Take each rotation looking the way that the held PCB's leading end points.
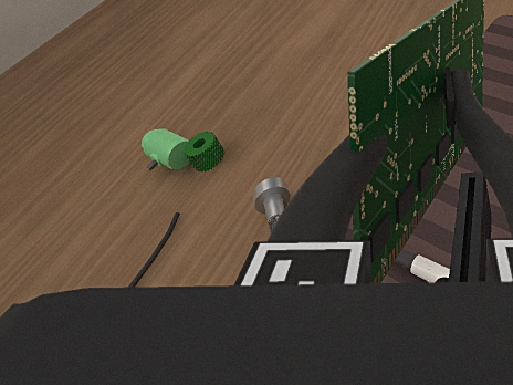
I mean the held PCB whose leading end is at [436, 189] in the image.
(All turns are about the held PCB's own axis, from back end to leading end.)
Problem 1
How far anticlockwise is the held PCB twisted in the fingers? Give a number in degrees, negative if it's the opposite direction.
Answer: -21
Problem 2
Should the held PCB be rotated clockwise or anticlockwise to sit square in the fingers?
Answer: anticlockwise
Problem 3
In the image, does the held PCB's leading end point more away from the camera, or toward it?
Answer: away
